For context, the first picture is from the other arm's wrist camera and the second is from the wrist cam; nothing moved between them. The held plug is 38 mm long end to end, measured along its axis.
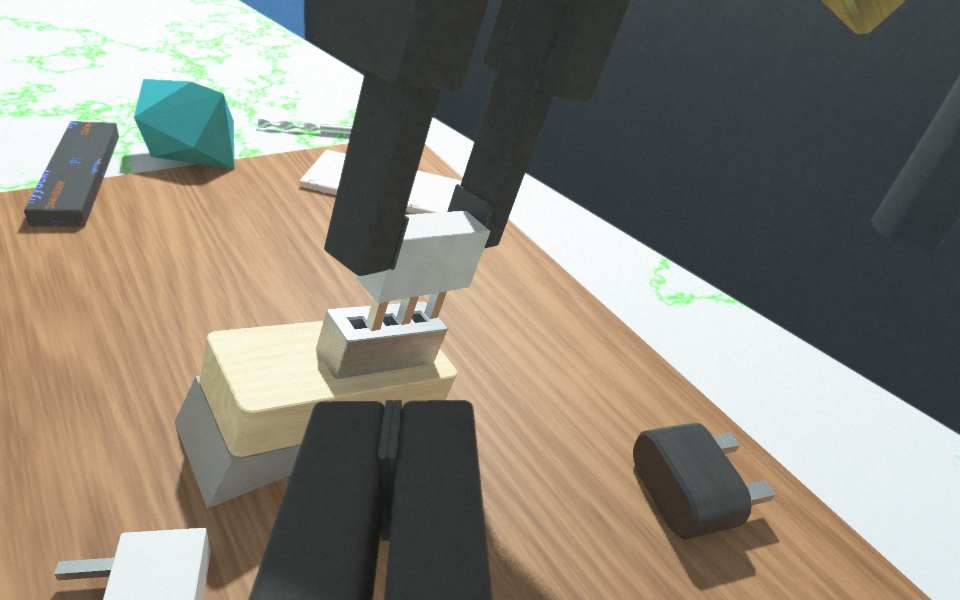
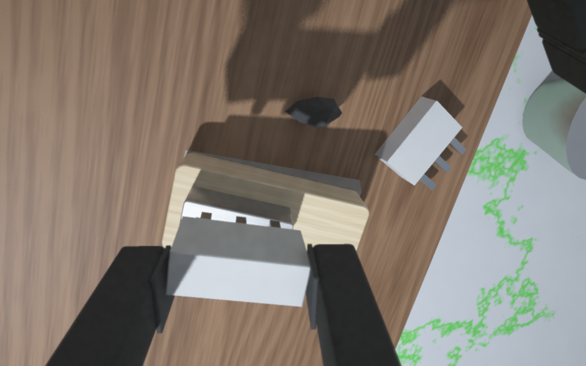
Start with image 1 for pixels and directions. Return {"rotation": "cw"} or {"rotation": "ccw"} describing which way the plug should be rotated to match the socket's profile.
{"rotation": "cw"}

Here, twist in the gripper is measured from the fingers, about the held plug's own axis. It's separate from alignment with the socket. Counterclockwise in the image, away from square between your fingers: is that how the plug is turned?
No

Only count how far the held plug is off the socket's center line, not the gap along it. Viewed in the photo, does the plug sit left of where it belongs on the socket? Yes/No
No

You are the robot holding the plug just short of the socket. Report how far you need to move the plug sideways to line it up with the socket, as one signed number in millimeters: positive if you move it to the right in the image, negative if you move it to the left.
-4.5 mm

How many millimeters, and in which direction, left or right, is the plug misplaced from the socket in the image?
4.5 mm, right

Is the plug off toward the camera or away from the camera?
toward the camera

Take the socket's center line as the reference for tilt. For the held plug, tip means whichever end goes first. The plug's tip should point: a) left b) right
a
